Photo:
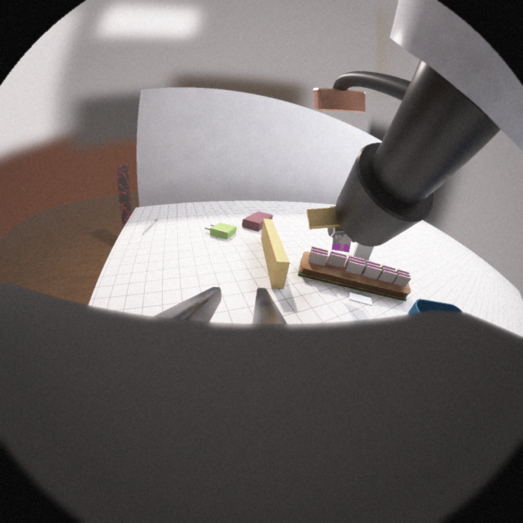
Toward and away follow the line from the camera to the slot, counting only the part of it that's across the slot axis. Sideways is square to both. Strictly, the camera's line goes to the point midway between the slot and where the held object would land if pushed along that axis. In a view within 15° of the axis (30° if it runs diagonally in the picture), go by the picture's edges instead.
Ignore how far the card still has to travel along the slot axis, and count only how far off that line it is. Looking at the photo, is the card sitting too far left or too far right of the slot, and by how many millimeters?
Too far left, 2.7 mm
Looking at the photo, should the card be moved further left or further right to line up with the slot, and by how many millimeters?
Further right, 2.7 mm
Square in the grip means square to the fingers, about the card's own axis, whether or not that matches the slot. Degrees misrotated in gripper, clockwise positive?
+20°
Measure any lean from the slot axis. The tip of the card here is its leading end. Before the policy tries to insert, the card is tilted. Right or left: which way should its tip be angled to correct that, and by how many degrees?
Left, 11 degrees
